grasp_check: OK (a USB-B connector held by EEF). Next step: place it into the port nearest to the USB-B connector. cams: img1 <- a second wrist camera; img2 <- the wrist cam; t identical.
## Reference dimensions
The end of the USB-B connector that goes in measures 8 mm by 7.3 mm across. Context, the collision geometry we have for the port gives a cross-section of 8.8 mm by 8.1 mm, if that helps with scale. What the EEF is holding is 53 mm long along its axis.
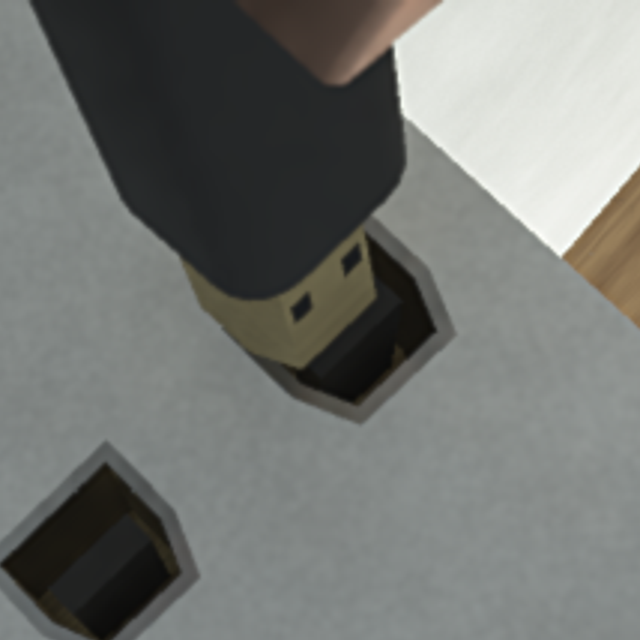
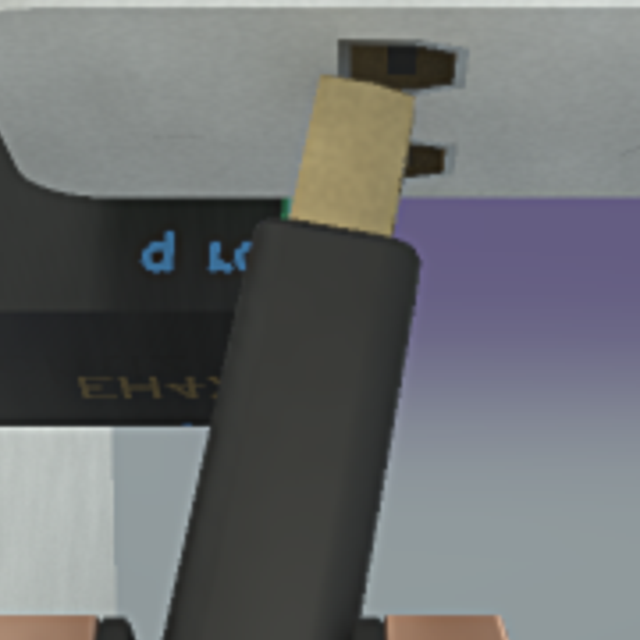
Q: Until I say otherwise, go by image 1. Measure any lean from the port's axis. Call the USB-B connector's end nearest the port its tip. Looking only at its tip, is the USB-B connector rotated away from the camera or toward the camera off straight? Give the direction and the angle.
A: Toward the camera, 7°
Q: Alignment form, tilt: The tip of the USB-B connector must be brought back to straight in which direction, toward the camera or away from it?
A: The tip must be brought back 7° away from the camera.
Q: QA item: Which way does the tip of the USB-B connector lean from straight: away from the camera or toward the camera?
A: The tip leans 7° toward the camera.
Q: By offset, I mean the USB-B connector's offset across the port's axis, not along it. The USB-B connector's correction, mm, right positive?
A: 3.0 mm
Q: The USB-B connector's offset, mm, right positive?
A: -3.0 mm
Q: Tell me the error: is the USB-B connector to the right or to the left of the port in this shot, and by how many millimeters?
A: To the left, 3.0 millimeters
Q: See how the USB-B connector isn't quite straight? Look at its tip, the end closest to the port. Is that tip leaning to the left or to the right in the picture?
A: Right
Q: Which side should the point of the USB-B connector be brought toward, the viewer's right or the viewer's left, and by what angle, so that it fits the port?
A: The viewer's left, 7°
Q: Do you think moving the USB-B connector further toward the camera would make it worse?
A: No
